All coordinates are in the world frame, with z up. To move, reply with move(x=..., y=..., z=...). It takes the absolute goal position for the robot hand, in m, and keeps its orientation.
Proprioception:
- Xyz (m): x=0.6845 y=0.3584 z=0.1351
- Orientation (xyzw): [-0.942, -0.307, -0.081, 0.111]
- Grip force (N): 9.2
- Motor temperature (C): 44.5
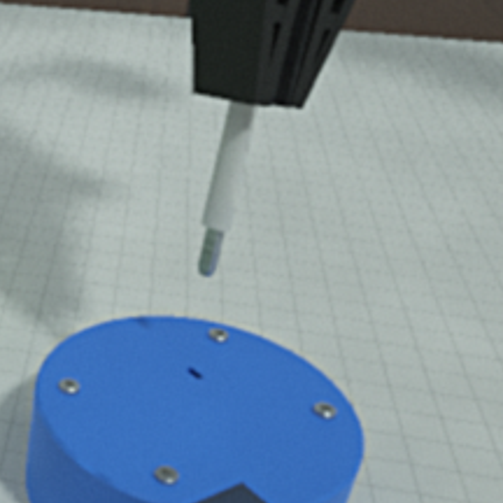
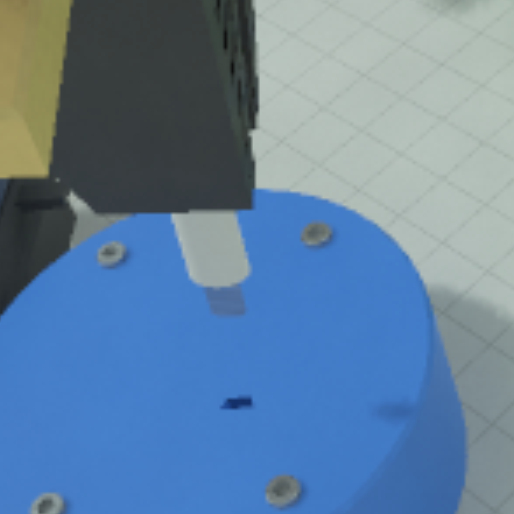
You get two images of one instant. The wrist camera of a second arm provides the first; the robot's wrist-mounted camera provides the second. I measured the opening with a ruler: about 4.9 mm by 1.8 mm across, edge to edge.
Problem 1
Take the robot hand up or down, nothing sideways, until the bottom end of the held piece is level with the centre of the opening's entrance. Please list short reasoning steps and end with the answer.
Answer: Now at x=0.6845 y=0.3584 z=0.1351
Move by x=0.0000 y=0.0000 z=-0.0227
x: 0.6845 + 0.0000 = 0.6845
y: 0.3584 + 0.0000 = 0.3584
z: 0.1351 - 0.0227 = 0.1124
Answer: move(x=0.6845, y=0.3584, z=0.1124)
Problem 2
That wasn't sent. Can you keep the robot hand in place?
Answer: move(x=0.6845, y=0.3584, z=0.1351)
